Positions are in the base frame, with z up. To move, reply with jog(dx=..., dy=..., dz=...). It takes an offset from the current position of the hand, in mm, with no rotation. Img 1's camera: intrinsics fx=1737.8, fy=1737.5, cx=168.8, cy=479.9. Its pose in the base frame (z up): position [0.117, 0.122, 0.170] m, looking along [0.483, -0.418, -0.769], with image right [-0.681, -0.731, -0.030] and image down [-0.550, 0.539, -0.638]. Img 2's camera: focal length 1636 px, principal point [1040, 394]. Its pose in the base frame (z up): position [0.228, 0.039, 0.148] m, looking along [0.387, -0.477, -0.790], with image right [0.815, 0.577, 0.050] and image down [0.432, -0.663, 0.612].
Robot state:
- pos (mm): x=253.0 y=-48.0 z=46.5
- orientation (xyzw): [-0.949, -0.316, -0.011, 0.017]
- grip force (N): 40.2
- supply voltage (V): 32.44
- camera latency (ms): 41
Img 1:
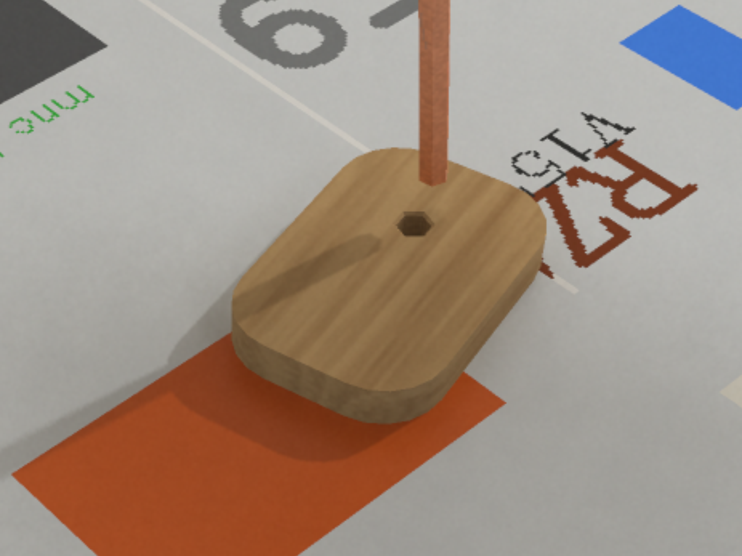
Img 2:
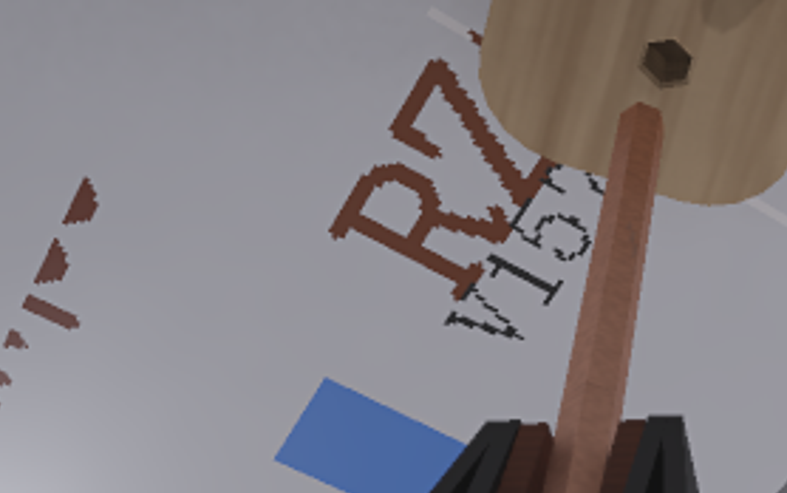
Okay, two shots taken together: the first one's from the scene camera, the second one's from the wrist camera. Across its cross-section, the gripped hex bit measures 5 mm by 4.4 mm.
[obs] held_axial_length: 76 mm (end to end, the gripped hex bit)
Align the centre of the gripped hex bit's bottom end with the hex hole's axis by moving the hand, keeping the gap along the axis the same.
jog(dx=-0.1, dy=3.9, dz=0.0)

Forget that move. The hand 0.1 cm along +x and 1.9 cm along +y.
jog(dx=1.0, dy=19.0, dz=0.0)
